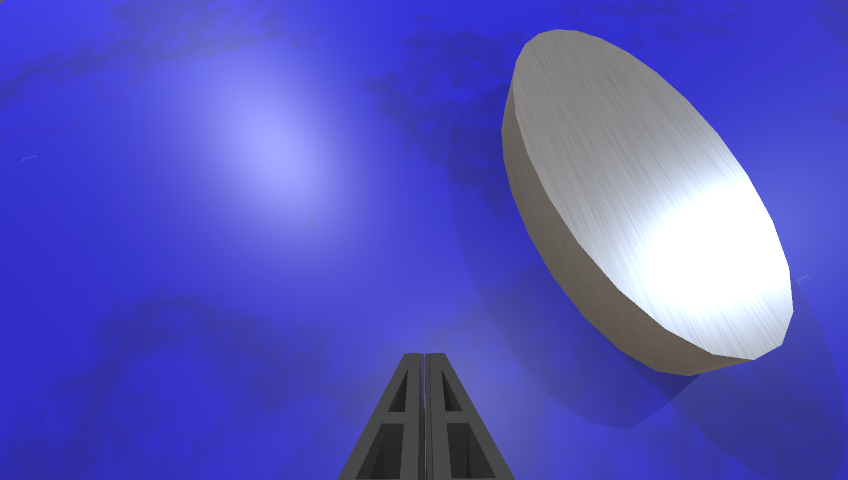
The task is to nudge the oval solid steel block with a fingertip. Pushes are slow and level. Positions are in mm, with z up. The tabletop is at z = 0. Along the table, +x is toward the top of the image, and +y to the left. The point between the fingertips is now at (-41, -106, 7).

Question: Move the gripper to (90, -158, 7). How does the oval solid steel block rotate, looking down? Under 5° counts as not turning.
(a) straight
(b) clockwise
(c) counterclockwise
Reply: b
